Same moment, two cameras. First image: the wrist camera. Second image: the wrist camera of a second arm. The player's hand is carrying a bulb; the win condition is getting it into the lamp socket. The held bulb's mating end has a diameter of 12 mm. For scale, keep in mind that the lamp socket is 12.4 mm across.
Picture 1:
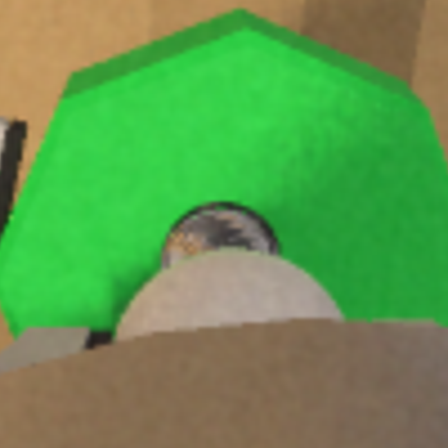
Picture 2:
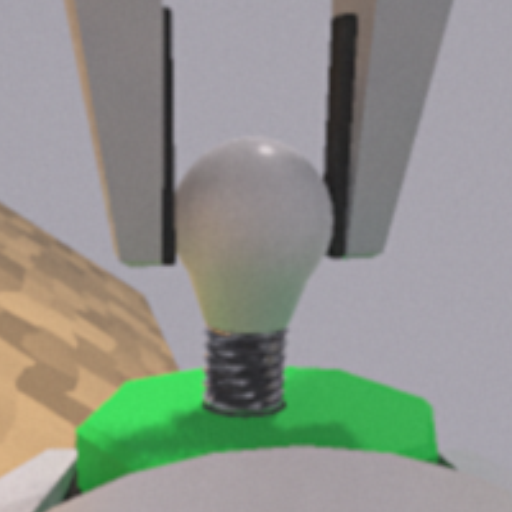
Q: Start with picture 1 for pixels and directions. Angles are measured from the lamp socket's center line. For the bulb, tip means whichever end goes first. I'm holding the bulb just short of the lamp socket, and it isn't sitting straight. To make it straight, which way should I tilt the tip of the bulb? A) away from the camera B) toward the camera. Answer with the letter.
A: A
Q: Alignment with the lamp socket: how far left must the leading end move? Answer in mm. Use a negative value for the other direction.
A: -0.1
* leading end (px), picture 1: (219, 260)
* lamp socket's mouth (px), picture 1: (220, 259)
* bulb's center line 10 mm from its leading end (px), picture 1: (224, 300)
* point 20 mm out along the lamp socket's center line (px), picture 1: (227, 323)
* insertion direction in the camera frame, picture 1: [0.00, -0.29, 0.96]
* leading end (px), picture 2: (243, 399)
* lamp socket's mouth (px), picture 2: (244, 403)
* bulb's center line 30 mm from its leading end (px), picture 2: (253, 185)
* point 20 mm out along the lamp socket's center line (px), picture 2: (245, 264)
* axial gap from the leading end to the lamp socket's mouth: 0.7 mm
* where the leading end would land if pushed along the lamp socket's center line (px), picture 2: (242, 403)
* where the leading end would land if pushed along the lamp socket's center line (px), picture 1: (219, 258)
